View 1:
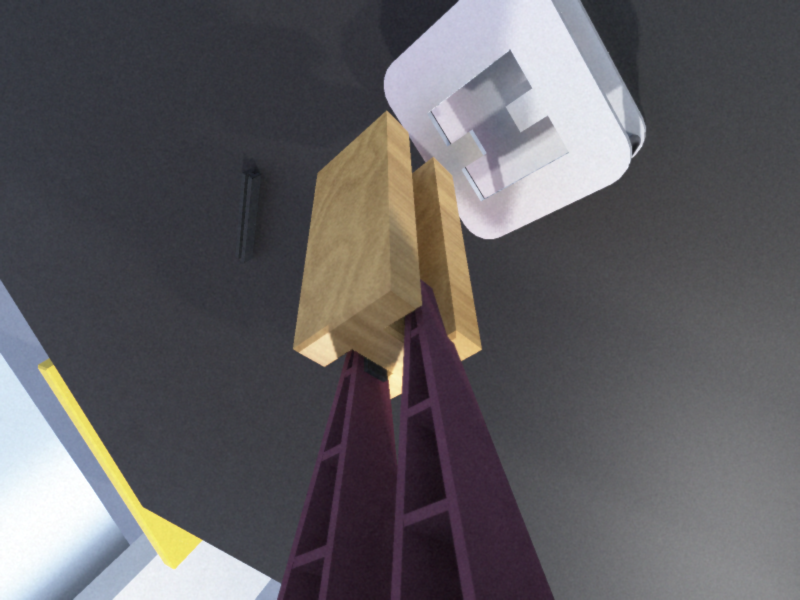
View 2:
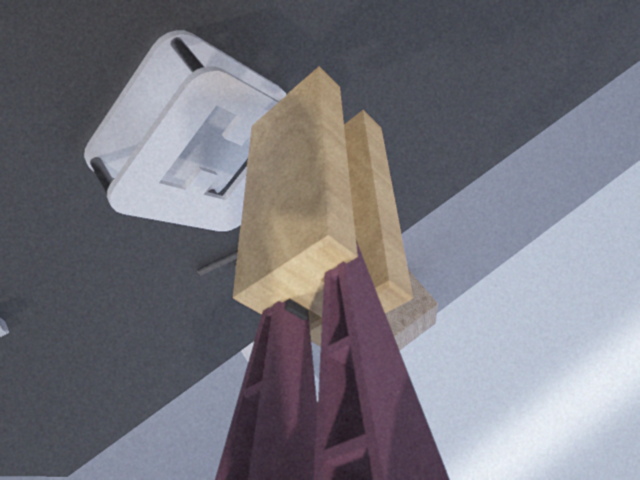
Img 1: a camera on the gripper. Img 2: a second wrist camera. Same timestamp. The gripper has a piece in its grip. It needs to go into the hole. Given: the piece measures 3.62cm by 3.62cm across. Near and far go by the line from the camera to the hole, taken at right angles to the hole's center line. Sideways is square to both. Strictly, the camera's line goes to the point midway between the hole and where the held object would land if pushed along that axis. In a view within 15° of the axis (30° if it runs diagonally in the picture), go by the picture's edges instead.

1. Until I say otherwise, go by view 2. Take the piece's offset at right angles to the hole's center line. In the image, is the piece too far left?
No

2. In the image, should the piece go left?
Yes

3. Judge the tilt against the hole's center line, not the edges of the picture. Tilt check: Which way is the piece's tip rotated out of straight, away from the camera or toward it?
The tip is rotated 25° away from the camera.

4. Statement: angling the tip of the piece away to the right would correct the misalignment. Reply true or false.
false

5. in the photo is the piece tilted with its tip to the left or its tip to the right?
right

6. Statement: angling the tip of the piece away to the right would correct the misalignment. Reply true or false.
false

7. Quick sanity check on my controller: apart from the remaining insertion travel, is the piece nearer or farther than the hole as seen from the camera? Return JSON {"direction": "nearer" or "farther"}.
{"direction": "nearer"}

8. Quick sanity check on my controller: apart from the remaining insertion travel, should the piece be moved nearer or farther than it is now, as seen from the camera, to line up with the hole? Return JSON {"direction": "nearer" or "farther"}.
{"direction": "farther"}

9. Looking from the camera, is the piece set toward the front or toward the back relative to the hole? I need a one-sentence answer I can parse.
It is set toward the front.
